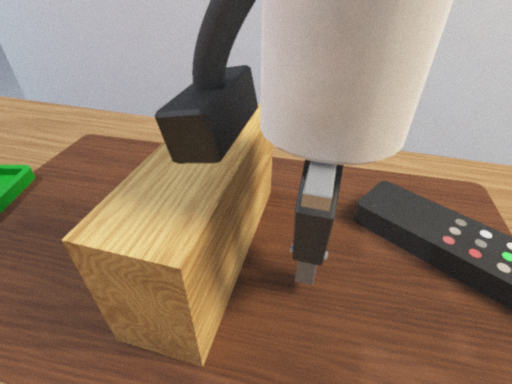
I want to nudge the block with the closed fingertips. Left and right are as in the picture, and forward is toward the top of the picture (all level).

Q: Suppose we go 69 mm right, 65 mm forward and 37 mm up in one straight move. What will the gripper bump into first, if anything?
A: Nothing
